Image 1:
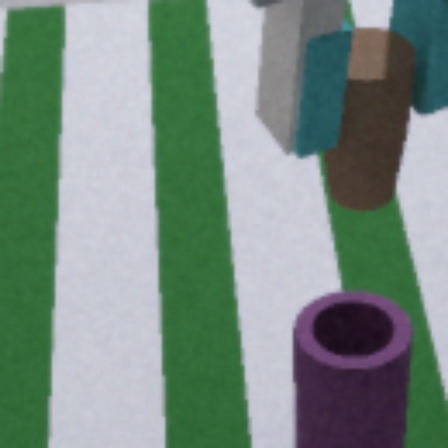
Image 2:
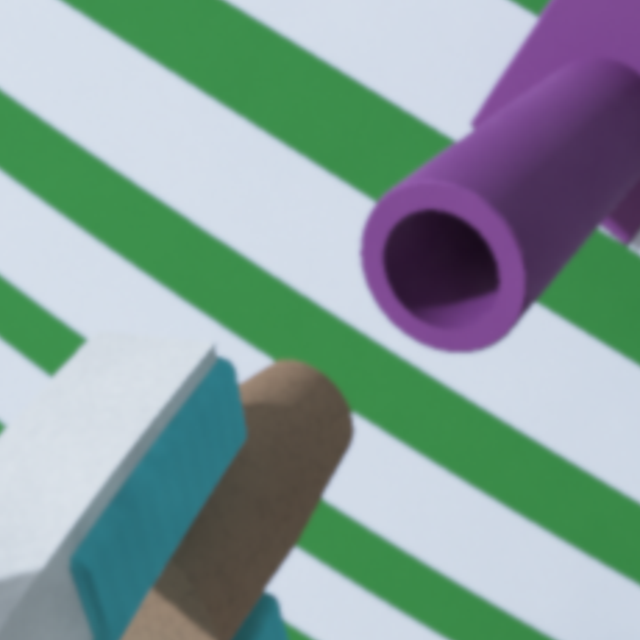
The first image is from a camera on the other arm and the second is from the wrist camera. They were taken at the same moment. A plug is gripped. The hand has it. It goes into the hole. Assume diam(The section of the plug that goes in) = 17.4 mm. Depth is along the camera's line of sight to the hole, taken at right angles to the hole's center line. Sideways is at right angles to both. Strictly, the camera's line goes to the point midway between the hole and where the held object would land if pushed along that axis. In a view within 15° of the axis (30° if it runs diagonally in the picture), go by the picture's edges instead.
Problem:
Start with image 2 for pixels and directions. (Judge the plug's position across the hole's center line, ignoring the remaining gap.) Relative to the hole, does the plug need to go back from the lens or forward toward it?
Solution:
Back from the lens, 0.9 mm.

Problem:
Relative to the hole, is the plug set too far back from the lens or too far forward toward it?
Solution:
Too far forward toward the lens, 0.9 mm.
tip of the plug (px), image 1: (361, 191)
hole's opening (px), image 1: (353, 328)
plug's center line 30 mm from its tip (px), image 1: (366, 64)
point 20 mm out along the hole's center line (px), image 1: (355, 259)
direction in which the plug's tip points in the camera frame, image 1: [0.04, 0.74, 0.67]
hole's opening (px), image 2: (440, 270)
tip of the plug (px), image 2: (303, 412)
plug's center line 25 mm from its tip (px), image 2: (178, 550)
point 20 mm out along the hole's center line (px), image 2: (373, 337)
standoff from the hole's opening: 38.7 mm
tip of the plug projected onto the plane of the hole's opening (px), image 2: (445, 268)
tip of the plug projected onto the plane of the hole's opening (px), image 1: (356, 330)

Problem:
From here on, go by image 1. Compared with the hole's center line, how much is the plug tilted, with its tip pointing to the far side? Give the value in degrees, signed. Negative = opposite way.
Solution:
0
